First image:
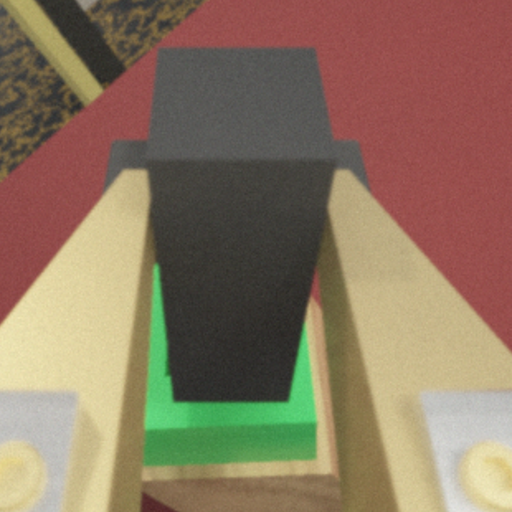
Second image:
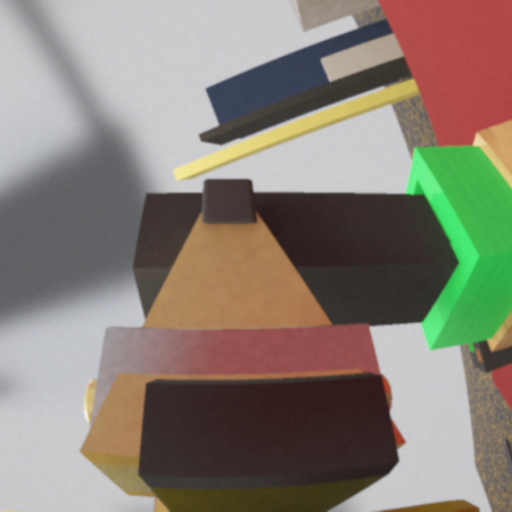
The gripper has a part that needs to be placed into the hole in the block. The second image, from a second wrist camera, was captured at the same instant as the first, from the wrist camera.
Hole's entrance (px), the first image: (220, 322)
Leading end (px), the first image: (229, 348)
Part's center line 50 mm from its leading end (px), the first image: (235, 201)
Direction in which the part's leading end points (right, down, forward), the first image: [0.00, 0.71, 0.70]
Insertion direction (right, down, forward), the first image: [0.11, 0.71, 0.70]
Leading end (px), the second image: (425, 258)
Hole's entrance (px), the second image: (423, 241)
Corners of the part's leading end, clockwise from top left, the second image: (424, 194), (459, 262), (423, 322), (398, 256)
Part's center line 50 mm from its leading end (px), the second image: (237, 262)
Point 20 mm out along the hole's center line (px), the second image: (357, 247)
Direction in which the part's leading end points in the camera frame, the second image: [1.00, -0.01, -0.01]
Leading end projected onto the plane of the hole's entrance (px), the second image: (435, 257)
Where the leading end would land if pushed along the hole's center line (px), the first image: (231, 355)

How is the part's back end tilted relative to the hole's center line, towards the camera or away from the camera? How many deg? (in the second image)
Towards, 5 deg

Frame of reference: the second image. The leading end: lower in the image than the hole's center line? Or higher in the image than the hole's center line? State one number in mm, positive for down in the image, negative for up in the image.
4.8

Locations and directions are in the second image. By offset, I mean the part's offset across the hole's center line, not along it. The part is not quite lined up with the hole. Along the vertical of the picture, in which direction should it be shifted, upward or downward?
Upward

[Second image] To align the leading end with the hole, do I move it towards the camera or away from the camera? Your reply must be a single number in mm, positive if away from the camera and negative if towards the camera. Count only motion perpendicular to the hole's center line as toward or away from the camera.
7.2

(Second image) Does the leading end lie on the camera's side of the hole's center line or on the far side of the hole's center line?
Camera's side
